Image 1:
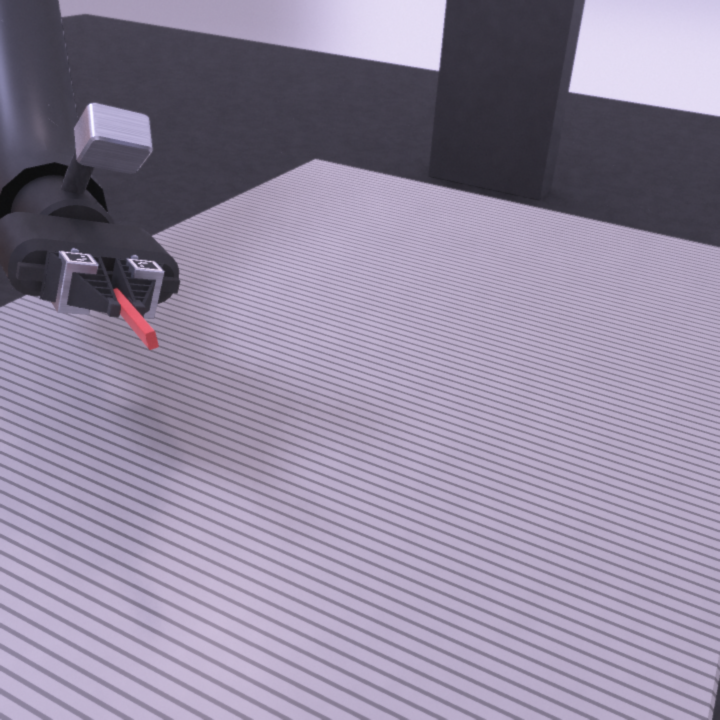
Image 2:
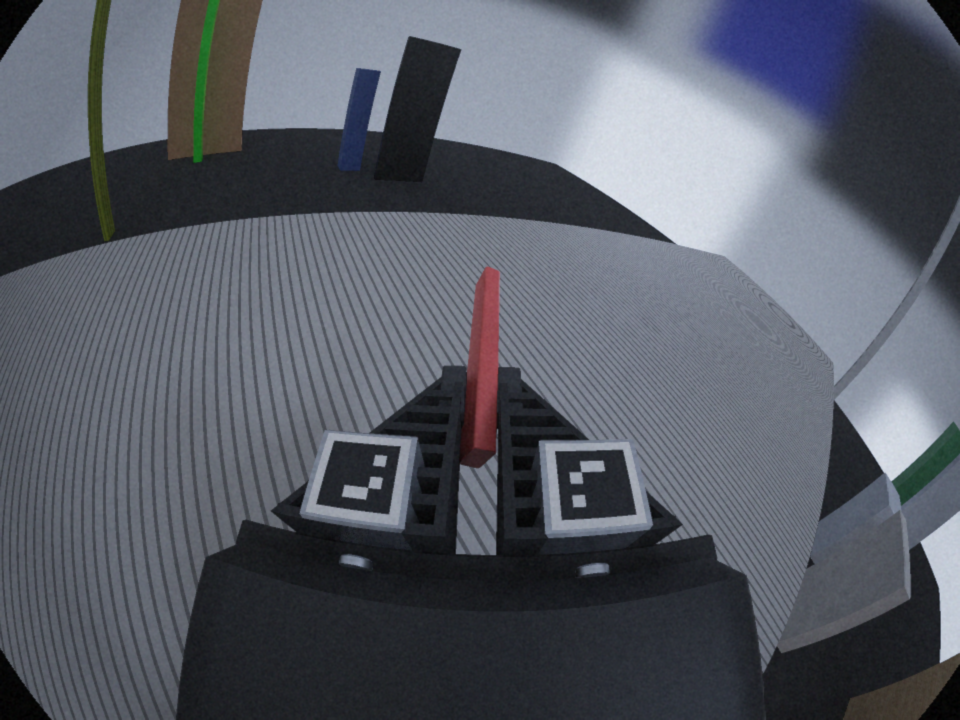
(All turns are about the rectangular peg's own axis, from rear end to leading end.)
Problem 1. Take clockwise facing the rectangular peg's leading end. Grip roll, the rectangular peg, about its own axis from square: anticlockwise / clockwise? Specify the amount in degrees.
anticlockwise, 23°

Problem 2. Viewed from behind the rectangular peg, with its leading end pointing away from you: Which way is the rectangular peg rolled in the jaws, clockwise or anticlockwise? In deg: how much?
clockwise, 23°

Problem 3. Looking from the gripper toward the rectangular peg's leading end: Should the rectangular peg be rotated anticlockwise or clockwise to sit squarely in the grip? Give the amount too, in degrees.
anticlockwise, 23°

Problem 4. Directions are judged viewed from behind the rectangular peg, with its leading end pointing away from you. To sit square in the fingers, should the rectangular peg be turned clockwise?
no

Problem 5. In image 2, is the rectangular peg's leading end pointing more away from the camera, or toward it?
away
